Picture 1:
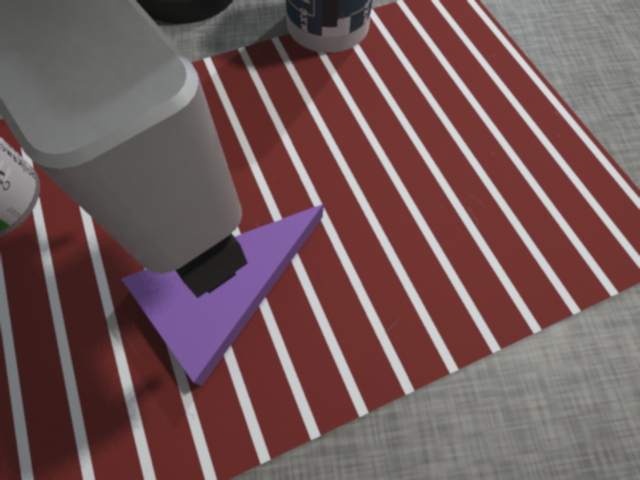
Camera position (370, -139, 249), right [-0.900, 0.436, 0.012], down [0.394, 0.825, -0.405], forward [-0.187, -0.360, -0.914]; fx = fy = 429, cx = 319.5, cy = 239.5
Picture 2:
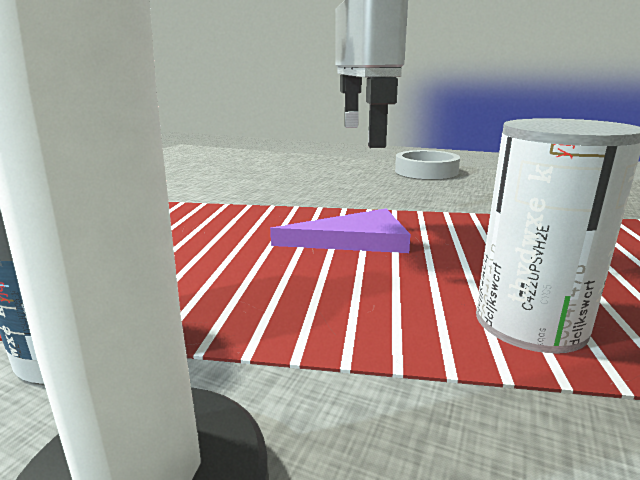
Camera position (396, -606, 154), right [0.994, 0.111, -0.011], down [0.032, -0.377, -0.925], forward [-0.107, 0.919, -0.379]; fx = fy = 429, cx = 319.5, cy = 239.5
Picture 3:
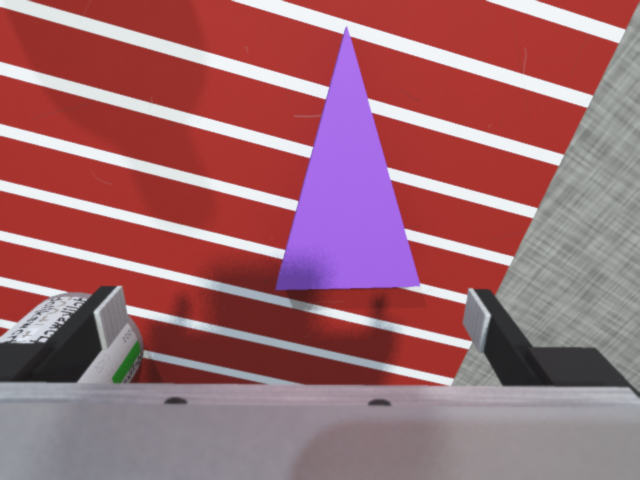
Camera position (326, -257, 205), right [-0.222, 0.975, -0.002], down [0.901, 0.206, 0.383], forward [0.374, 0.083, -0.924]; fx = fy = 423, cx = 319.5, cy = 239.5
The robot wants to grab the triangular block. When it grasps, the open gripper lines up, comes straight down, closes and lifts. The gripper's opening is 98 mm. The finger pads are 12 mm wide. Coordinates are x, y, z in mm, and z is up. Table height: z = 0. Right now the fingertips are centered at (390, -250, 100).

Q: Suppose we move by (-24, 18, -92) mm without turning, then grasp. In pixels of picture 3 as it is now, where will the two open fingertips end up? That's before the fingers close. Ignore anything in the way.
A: (249, 167) and (457, 168)

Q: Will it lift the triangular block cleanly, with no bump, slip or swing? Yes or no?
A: Yes

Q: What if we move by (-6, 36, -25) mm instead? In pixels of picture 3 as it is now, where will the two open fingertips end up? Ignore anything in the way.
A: (263, 271) and (546, 273)

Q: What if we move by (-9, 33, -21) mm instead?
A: (255, 265) and (549, 268)

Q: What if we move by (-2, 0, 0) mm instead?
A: (126, 296) and (467, 299)

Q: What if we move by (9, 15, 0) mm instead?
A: (175, 338) and (501, 341)

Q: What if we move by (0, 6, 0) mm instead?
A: (148, 307) and (486, 310)

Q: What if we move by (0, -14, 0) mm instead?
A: (75, 293) and (417, 296)

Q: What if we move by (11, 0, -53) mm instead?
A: (178, 260) and (415, 262)
